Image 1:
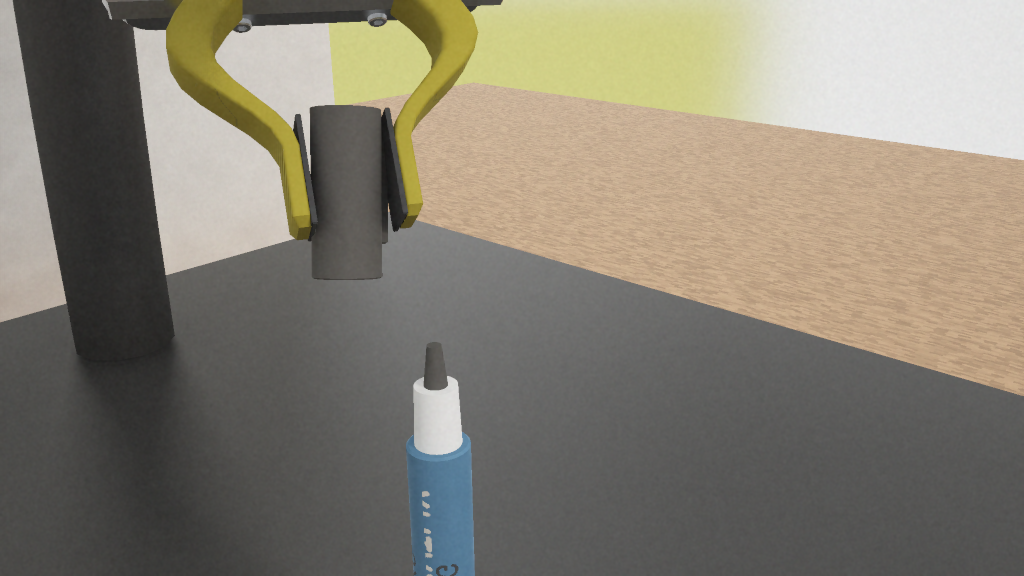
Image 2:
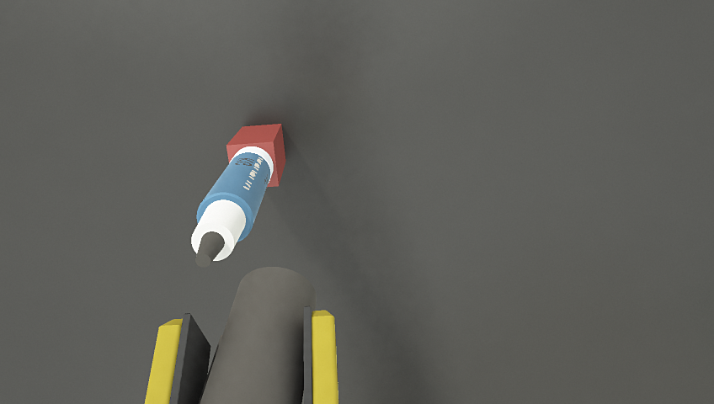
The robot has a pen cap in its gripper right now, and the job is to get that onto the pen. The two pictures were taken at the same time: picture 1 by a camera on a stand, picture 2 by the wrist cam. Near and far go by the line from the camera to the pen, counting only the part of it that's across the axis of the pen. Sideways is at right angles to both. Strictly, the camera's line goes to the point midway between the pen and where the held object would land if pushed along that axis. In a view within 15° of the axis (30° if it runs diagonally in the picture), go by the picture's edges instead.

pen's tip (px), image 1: [434, 345]
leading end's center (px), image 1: [347, 277]
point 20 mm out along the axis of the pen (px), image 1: [430, 267]
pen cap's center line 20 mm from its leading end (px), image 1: [346, 189]
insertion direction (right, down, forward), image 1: [0.01, 0.93, 0.37]
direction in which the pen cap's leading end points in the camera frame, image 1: [0.00, 1.00, 0.08]
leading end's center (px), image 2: [277, 294]
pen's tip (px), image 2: [203, 260]
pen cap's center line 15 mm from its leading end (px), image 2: [263, 357]
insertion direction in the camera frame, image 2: [-0.06, -0.33, 0.94]
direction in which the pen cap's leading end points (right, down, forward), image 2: [0.04, -0.58, 0.81]
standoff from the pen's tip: 21 mm
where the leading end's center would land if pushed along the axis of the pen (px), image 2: [285, 250]
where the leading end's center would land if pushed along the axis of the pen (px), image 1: [353, 360]
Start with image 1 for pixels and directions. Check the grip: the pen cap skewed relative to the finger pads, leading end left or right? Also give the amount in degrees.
6° left
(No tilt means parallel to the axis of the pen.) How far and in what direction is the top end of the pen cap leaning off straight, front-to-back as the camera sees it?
17° away from the camera
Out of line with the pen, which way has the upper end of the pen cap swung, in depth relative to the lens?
Away from the lens
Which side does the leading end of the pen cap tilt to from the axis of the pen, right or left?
left
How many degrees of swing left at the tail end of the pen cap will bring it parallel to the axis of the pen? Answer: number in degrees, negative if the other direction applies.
+3
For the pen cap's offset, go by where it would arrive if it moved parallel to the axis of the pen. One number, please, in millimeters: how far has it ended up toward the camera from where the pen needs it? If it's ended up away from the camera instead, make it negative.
+5 mm
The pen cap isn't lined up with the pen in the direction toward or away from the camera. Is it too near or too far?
Too near
